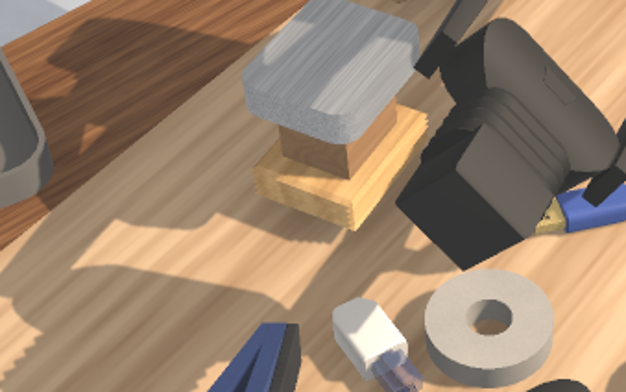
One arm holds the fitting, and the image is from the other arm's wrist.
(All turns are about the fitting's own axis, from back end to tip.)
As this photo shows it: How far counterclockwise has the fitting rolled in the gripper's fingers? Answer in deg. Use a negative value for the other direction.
-12
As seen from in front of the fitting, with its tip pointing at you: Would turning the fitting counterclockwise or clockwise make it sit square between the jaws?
Counterclockwise
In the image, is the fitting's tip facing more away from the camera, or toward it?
Toward
